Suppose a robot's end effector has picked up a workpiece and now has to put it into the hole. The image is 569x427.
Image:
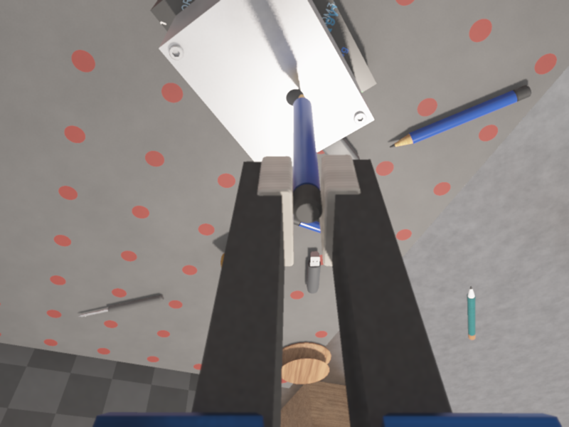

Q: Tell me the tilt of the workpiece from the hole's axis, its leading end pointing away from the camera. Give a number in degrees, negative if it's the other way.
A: 6

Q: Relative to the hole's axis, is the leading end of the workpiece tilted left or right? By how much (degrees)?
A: right, 3°

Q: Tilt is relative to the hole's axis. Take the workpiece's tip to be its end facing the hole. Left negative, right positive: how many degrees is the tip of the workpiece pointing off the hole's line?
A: 3°

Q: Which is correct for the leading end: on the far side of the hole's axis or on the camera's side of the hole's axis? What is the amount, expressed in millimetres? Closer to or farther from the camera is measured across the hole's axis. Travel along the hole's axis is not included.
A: camera's side, 2 mm

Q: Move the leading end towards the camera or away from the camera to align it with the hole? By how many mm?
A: away, 2 mm

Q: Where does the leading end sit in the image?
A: [301, 94]

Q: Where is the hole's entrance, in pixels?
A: [295, 97]

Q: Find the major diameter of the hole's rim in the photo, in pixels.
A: 19 px

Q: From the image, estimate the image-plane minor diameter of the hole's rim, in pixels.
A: 18 px

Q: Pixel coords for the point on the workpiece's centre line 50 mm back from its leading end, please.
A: [304, 139]

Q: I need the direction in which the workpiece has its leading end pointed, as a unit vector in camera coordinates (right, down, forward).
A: [0.02, -0.58, 0.81]

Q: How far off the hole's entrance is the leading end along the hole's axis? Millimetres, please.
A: 2 mm

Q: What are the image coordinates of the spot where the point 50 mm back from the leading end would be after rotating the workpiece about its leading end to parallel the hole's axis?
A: [312, 150]
